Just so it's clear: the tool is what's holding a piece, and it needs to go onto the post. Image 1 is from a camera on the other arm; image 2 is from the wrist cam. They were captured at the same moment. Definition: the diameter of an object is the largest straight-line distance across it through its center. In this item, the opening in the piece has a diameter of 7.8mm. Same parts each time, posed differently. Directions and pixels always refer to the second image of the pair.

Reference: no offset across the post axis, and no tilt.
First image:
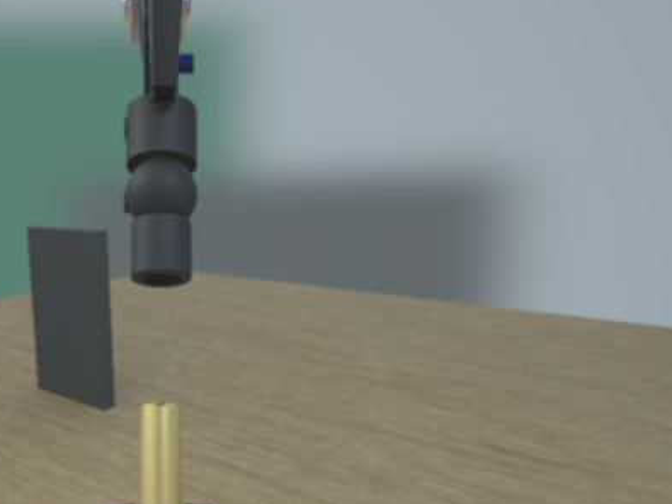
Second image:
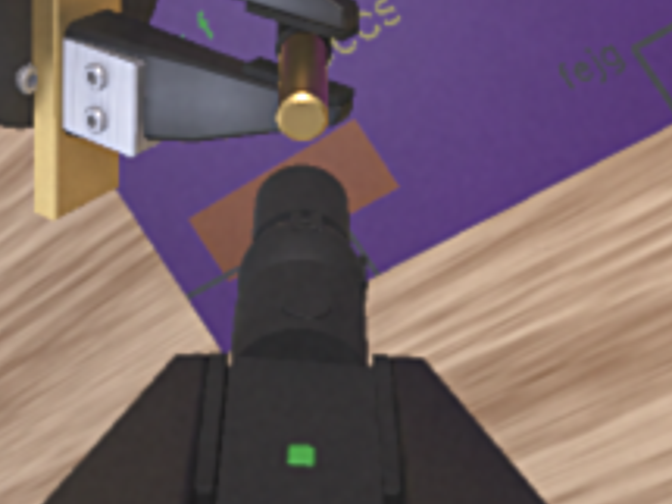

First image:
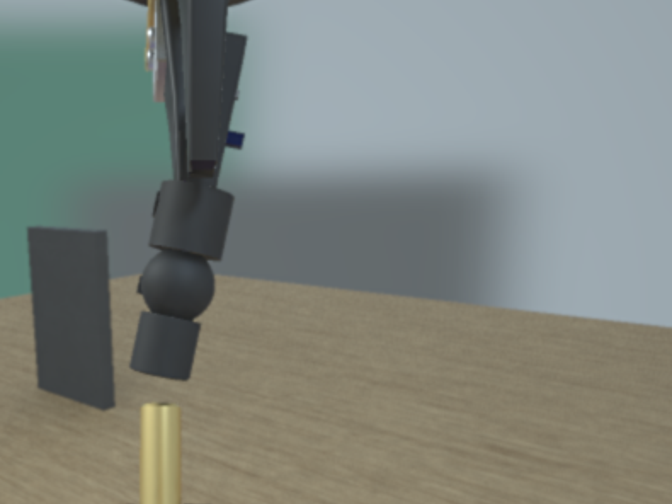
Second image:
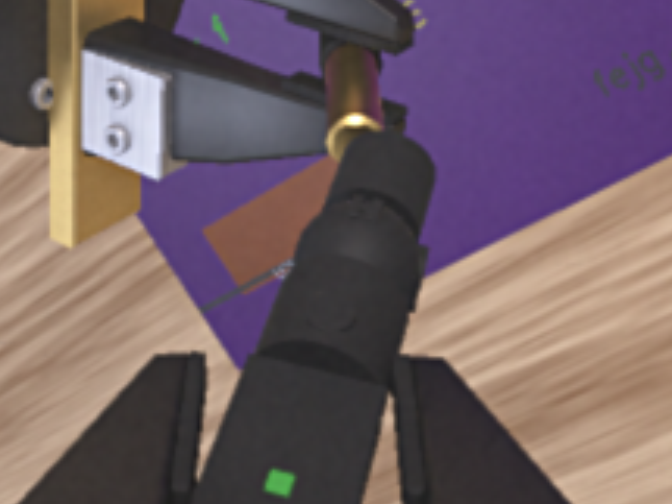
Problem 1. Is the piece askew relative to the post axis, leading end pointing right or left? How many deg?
Right, 16°
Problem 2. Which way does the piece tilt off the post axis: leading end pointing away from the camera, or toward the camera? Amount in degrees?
Toward, 10°

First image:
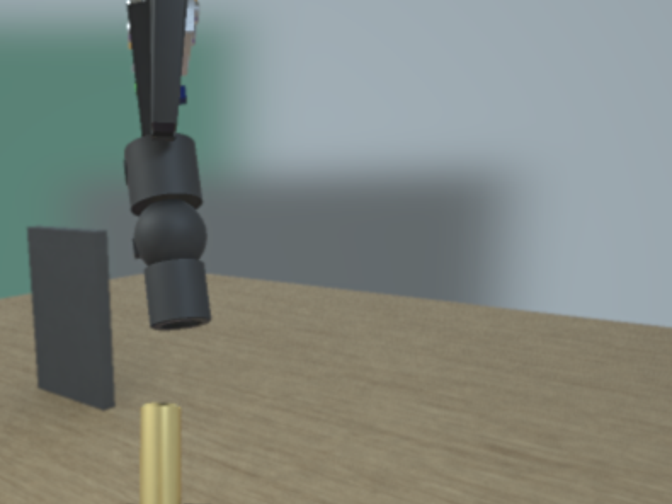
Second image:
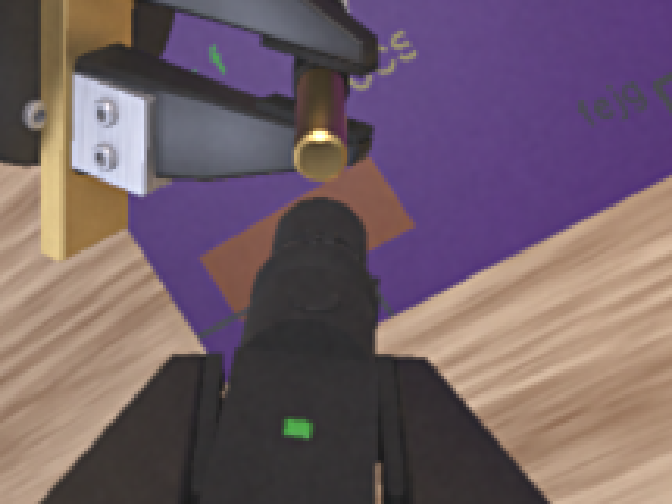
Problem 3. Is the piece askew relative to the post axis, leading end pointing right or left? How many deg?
Right, 3°
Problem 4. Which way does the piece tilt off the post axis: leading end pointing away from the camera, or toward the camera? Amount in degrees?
Away, 7°
